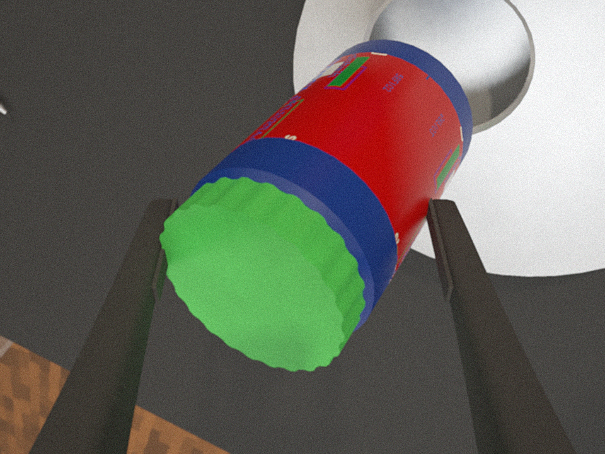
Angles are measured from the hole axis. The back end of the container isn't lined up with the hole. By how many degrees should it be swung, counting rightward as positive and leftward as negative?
+9°
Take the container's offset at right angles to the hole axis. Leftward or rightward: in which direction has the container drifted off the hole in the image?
Leftward
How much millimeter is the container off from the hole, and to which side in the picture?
10.1 mm to the left
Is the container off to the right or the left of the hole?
It's off to the left.
